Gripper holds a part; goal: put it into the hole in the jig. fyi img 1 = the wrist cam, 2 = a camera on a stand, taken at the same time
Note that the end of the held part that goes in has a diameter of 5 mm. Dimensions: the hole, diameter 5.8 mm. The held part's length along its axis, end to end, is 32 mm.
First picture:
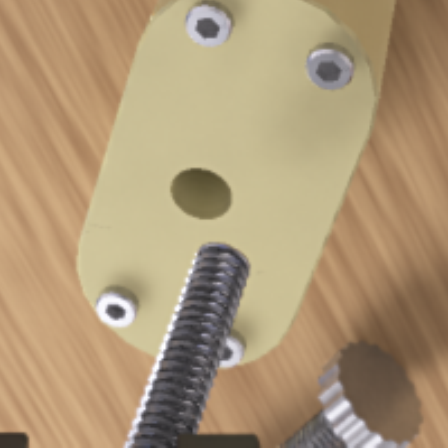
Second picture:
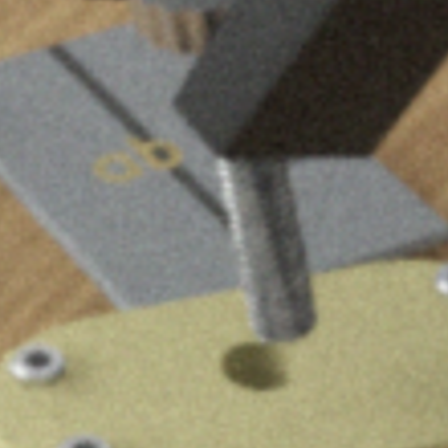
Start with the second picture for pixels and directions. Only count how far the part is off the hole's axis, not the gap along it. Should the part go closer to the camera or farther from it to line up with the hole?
Farther

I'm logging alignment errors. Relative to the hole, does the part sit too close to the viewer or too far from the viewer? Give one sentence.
It sits too close to the viewer.

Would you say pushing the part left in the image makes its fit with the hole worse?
No

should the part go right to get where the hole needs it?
no

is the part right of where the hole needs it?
yes

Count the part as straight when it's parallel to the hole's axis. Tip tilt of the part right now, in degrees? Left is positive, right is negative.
-12°

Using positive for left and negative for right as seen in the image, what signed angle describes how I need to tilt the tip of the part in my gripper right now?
12°

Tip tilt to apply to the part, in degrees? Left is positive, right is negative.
+12°

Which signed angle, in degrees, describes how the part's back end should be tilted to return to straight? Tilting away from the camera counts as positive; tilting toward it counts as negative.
+3°
